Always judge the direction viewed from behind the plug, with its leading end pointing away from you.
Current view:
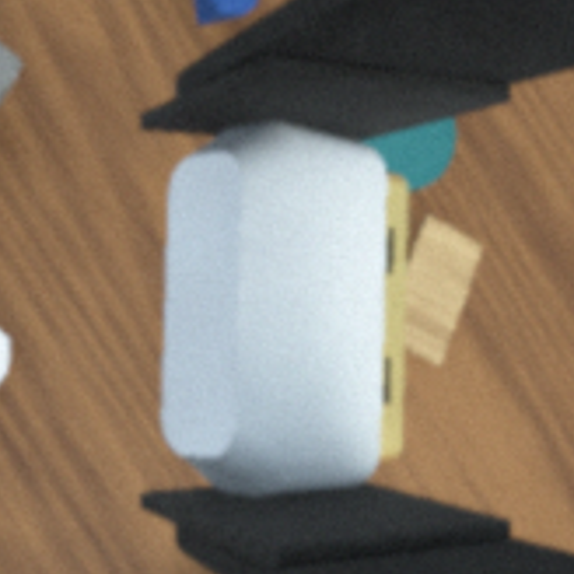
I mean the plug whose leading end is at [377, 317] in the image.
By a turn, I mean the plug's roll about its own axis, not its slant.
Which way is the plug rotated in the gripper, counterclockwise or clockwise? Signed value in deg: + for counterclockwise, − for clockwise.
0
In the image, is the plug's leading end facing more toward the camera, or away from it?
Away
